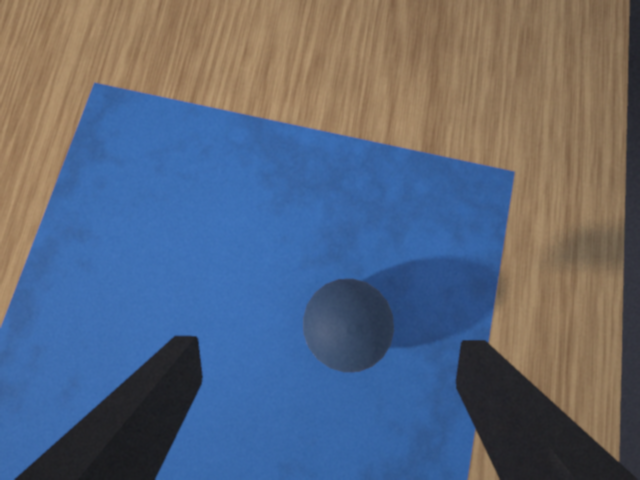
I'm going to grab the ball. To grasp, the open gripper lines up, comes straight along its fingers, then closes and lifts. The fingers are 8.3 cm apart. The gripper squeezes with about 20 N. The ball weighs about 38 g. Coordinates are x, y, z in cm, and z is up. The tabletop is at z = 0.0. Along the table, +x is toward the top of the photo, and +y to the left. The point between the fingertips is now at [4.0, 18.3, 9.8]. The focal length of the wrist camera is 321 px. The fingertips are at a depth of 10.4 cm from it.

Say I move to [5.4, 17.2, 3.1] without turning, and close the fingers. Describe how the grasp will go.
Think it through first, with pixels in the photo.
Open fingertips: [272, 304] and [428, 306]
Their height above the table: 3.1 cm
Way in: clear.
The fingers overlap it by 2.3 cm from their tips.
Width at the pads: 4.7 cm
Once gripped, the pads press on it about 10° from head-on.
Weight: about 38 g
Center of mass: [348, 323]
The pads can hold that.
Answer: It's held firmly, and lifts cleanly.
